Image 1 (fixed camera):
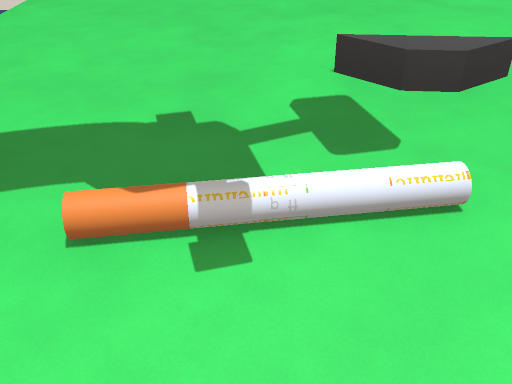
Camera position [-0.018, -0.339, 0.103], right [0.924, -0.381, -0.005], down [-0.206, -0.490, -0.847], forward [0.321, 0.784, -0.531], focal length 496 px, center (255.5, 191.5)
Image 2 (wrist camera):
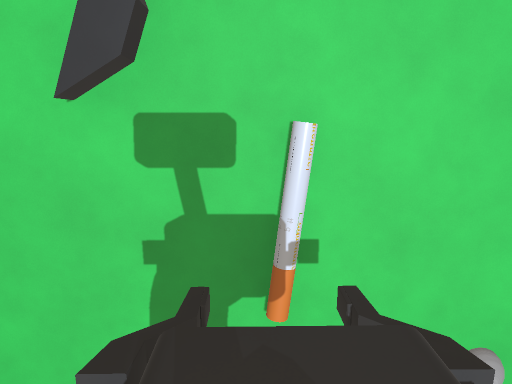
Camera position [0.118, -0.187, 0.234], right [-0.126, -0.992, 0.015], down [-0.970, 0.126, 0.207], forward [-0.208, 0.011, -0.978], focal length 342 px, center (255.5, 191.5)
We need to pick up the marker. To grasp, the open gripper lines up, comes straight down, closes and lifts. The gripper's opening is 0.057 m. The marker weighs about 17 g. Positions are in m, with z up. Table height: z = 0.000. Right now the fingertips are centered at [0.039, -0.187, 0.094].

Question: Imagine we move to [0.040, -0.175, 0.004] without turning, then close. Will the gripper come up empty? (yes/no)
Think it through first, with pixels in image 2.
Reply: Open fingertips: [207, 233] and [288, 233]
Their height above the table: 0.004 m
Way in: a finger hits the marker at [291, 231].
Answer: yes

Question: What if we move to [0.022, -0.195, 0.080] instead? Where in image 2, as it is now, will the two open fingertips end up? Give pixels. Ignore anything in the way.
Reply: [235, 311] and [349, 310]

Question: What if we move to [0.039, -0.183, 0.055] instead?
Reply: [211, 263] and [313, 262]

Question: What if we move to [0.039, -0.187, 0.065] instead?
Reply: [216, 270] and [323, 269]

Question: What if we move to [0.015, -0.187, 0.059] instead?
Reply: [223, 303] and [324, 303]
